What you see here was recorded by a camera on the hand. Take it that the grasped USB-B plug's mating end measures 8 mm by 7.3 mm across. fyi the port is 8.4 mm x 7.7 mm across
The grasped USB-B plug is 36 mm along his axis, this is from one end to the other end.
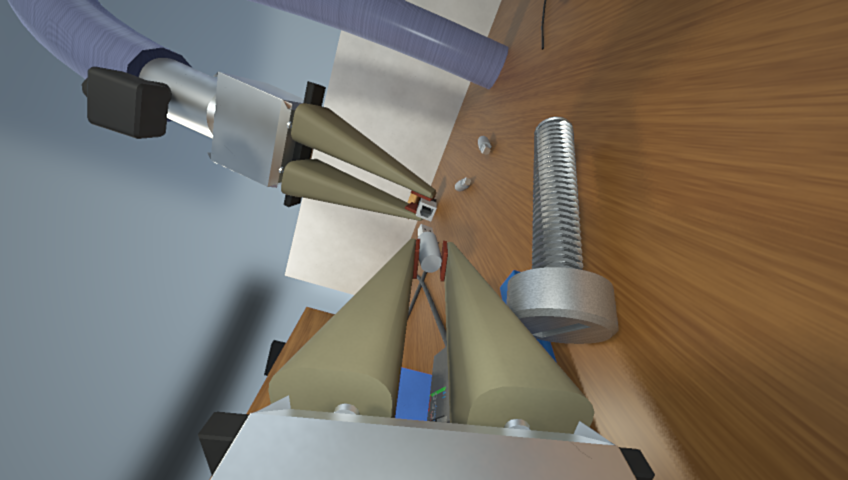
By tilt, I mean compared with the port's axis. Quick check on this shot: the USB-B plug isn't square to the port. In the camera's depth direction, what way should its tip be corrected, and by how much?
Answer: Away from the camera, 9°
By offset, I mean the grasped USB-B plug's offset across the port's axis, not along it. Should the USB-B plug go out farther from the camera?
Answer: No
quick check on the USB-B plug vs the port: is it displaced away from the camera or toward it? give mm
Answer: away from the camera, 6.2 mm
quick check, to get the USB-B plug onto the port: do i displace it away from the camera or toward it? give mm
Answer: toward the camera, 6.2 mm
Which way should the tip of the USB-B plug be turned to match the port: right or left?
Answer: Right
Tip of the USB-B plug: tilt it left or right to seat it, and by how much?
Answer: Right by 9°
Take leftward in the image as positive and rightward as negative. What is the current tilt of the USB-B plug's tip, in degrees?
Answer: 9°
